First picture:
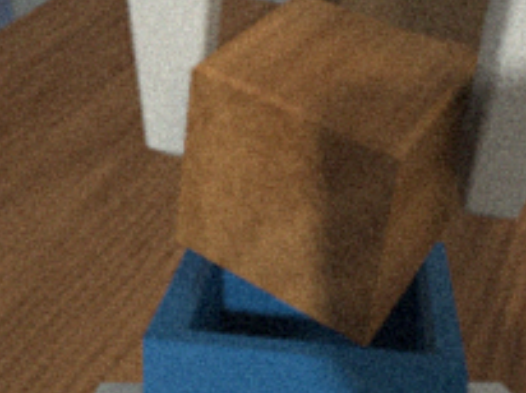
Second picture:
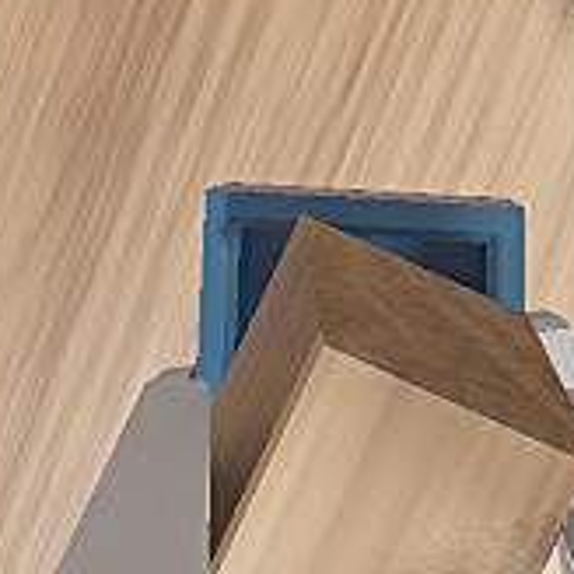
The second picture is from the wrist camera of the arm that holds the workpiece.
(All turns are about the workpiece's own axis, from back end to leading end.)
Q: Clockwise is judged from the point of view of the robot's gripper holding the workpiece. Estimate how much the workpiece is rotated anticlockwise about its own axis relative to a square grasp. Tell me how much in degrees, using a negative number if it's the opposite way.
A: -23

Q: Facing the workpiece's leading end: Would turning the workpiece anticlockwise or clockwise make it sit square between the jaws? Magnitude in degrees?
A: 23° clockwise

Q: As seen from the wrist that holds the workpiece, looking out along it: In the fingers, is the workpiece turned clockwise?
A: Yes

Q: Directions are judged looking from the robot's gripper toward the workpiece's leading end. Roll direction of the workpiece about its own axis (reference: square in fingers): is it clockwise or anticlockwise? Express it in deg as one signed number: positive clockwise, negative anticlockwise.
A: 23
